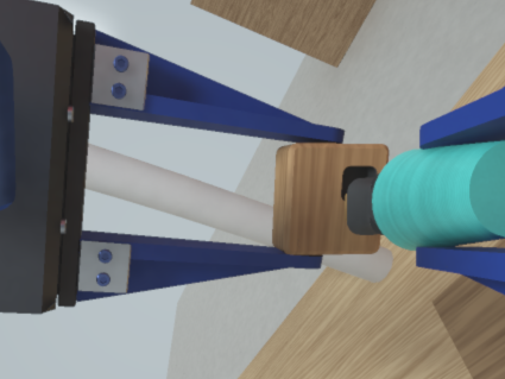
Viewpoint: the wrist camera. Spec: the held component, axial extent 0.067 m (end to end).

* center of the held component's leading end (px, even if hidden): (358, 207)
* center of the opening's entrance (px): (359, 184)
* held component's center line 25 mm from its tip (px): (397, 202)
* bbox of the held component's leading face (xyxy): [344, 193, 373, 222]
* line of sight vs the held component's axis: 25°
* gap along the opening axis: 1.0 mm
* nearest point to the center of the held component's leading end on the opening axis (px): (360, 184)
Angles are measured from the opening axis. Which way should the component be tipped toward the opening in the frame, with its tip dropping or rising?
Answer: rising
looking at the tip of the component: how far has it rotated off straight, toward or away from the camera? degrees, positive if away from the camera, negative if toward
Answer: +3°
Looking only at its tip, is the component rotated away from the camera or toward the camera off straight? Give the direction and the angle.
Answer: Away from the camera, 3°
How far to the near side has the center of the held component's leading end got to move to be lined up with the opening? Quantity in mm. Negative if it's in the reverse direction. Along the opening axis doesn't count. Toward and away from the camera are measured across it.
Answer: 1.1
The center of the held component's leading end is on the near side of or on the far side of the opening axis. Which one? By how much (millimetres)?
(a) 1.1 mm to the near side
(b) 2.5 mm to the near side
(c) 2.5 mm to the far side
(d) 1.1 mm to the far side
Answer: d
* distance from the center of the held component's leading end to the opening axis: 8.4 mm
